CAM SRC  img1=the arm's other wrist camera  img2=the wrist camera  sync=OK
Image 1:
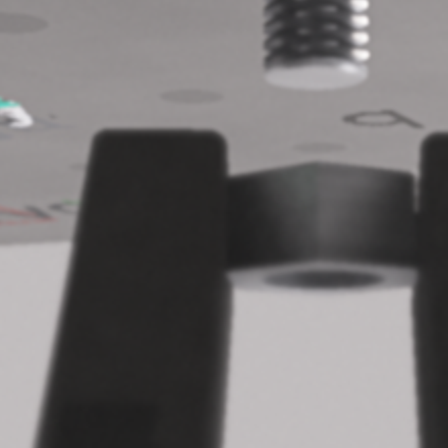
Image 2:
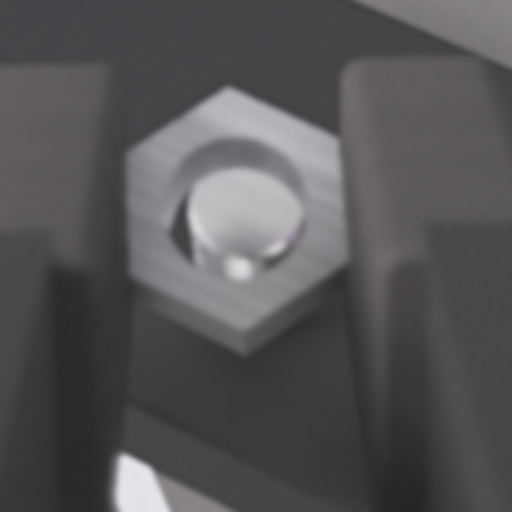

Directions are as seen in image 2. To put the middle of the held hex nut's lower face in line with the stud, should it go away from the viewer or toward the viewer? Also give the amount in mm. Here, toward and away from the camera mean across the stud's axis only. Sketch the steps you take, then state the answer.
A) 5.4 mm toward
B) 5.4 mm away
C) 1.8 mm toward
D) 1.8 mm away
Image 2: leading end at (238, 236), stud at (247, 202)
Image 1: leading end at (322, 184), stud at (315, 78)
Let g be the gap along the axis, d the offset away from image 2's camera, and s the offset to the right in image 2
s ≈ -0.7 mm
In image 2 it looks -2.1 mm out along the axis: 0.34 g + 0.94 d + 0.01 s = -2.1
In image 1 it looks 7.4 mm out along the axis: 0.97 g + 0.22 d + 0.01 s = 7.4
Solving: g = 8.9 mm, d = -5.4 mm
Answer: B
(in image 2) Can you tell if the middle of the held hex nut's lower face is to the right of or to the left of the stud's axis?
left
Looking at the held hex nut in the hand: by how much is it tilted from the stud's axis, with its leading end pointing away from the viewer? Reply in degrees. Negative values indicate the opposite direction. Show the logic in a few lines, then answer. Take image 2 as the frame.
If it were straight, the held hex nut would be seen about 19° from end-on
It's seen about 15° from end-on
Its rear end leans 19 - 15 = 4° toward the viewer, so its leading end points away from the viewer
Answer: 4
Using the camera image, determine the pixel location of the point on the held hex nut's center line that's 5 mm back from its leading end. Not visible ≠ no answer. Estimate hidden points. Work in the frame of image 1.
(323, 254)
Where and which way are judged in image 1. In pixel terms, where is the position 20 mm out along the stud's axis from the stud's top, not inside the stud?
(316, 347)
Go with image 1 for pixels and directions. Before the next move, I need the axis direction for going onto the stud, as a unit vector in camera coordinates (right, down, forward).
[0.00, -0.99, 0.11]
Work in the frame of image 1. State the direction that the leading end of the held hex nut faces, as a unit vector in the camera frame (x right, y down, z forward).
[-0.01, -0.98, 0.17]
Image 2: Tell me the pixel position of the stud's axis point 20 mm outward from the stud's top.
(241, 86)
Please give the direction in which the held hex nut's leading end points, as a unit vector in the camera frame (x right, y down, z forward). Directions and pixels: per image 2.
[0.03, 0.44, 0.90]
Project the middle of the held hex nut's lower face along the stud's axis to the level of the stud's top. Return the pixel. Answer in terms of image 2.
(241, 281)
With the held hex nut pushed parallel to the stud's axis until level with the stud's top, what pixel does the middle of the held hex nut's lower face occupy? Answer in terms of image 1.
(321, 61)
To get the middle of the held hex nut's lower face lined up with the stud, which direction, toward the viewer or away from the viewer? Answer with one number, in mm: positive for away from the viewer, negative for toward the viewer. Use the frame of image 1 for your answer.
5.4
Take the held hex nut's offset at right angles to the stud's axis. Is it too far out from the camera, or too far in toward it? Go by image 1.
Too far in toward the camera, 5.4 mm.
